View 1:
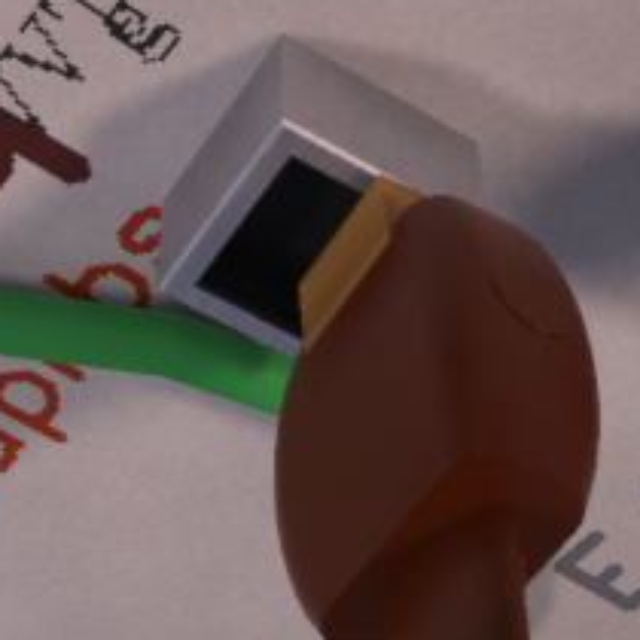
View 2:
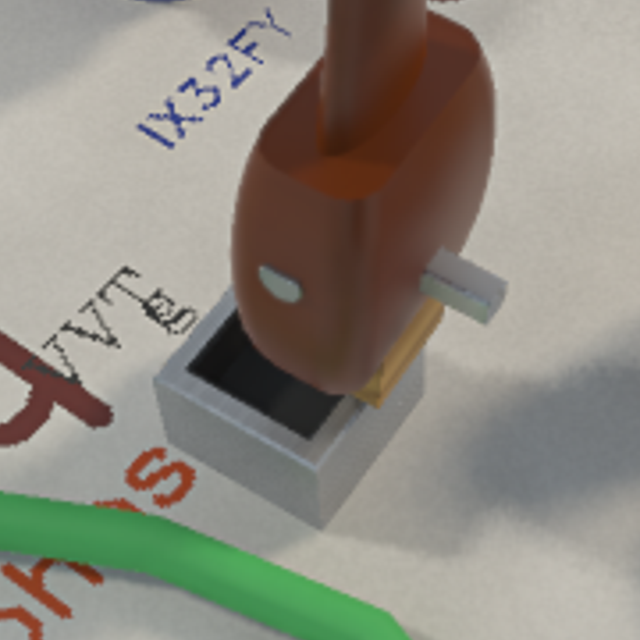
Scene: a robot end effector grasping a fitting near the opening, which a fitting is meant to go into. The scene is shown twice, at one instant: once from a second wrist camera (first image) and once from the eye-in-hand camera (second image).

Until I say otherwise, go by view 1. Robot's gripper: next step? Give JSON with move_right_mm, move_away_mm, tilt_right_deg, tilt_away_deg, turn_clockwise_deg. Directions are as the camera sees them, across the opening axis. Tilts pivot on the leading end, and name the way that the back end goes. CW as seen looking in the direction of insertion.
{"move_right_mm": -7.2, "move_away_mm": 0.8, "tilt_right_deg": -3, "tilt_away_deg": -1, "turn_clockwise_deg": 2}
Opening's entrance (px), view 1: (319, 262)
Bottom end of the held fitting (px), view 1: (402, 255)
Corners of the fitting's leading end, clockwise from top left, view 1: (380, 173), (502, 231), (423, 332), (303, 278)
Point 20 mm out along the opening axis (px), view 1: (321, 411)
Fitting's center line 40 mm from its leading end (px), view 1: (452, 586)
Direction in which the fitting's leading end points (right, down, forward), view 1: [-0.05, -0.70, 0.71]
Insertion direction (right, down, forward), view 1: [0.00, -0.69, 0.72]
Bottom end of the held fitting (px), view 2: (357, 338)
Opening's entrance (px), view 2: (289, 350)
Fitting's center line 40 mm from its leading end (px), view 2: (372, 82)
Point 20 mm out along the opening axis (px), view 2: (277, 235)
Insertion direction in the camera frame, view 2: [0.01, 0.51, 0.86]
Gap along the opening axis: 0.6 mm
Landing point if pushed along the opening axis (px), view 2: (357, 341)
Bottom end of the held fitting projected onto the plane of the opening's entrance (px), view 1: (402, 251)
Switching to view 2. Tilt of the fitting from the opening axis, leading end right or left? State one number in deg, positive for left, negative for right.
3
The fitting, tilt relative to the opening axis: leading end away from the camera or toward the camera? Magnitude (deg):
Away, 1°
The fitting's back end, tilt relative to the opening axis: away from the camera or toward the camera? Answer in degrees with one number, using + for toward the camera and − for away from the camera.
1
